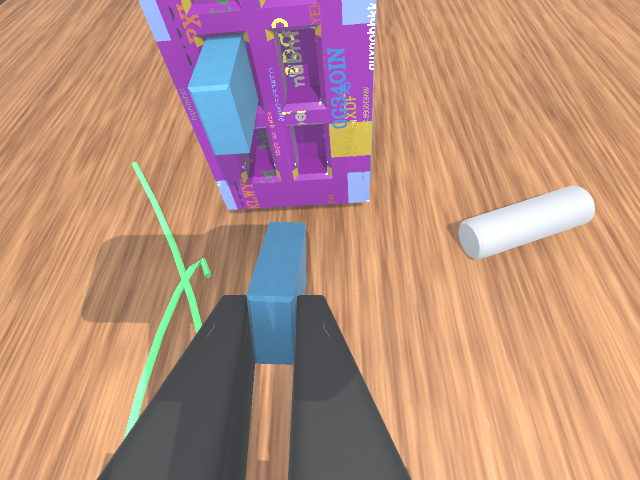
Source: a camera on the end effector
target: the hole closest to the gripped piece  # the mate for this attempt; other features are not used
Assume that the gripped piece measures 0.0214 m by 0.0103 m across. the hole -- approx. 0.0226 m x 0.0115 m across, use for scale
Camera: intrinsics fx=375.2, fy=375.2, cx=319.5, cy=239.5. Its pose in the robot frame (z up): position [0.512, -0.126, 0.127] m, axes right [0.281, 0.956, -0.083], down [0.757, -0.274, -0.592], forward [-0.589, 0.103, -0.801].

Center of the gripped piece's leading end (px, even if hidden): [289, 251]
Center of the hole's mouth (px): [309, 153]
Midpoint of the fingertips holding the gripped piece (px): [276, 308]
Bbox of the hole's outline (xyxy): [289, 126, 327, 177]
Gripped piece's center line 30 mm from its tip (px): [275, 322]
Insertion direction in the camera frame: [0.00, -0.80, 0.59]
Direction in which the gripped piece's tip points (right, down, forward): [0.04, -0.53, 0.85]
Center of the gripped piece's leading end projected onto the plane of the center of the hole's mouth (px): [294, 159]

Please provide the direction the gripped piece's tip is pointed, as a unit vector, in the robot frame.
[-0.89, 0.27, -0.37]

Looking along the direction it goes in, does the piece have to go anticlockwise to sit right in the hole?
Yes

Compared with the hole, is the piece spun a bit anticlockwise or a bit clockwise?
clockwise

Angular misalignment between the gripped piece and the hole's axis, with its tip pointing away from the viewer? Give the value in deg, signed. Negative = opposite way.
+21

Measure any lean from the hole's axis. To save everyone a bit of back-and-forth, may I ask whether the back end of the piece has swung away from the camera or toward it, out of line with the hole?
Toward

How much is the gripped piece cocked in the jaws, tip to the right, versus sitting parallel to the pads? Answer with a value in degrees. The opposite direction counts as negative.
+2

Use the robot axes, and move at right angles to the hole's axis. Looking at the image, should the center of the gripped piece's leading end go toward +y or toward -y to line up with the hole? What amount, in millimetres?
+y, 6 mm

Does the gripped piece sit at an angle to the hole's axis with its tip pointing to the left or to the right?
Right

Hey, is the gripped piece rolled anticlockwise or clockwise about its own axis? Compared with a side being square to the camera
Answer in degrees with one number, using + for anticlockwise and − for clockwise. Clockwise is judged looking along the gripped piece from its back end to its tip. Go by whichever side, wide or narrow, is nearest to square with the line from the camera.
+11

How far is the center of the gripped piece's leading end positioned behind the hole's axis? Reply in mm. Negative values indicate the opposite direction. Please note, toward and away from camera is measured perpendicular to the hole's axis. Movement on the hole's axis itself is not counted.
+3

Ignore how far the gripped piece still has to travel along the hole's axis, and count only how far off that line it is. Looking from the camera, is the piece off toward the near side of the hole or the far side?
Far side
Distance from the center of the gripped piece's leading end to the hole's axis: 6 mm
